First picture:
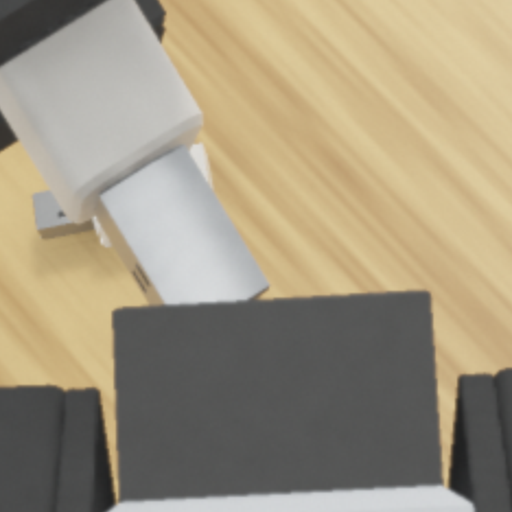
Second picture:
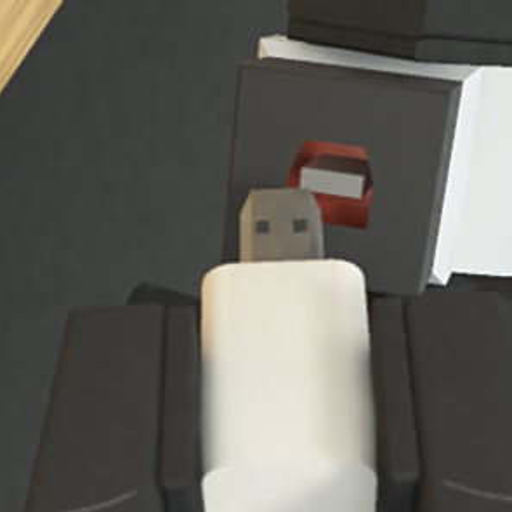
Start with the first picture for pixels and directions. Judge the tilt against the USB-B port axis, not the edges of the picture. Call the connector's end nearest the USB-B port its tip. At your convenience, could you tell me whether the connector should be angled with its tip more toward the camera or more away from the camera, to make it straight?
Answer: Toward
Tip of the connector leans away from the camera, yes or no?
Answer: Yes
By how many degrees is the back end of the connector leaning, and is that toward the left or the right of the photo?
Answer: 28.8°, toward the left.
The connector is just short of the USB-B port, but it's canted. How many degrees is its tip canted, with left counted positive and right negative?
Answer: -28.8°
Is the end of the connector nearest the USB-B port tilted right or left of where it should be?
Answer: right
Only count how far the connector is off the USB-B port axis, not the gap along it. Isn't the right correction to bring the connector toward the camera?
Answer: Yes
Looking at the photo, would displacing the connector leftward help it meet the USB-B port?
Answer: No
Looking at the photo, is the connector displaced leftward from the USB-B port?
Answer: Yes
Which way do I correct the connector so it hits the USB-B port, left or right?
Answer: right
